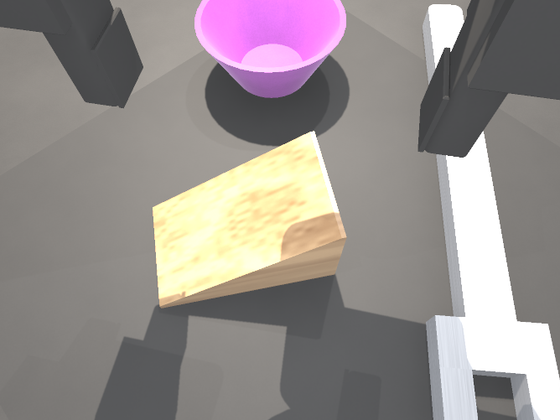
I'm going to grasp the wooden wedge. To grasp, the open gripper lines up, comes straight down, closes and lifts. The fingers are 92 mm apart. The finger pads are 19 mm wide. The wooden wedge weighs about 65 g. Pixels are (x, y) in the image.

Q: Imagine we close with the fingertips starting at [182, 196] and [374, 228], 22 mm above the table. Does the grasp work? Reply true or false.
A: false
